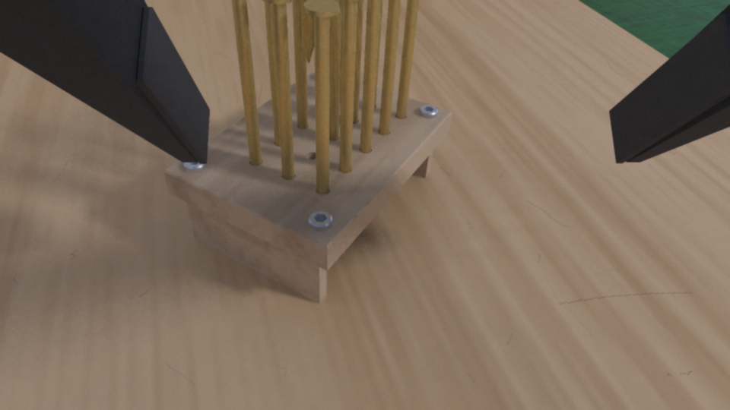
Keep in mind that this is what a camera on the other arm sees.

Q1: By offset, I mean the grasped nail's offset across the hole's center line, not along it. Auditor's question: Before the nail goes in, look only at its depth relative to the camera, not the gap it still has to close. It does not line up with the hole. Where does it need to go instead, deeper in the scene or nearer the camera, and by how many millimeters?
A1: Nearer the camera, 8.7 mm

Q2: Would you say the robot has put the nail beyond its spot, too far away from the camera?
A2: Yes

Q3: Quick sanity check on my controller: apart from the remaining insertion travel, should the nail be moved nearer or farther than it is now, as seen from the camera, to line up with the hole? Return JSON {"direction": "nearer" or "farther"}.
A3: {"direction": "nearer"}
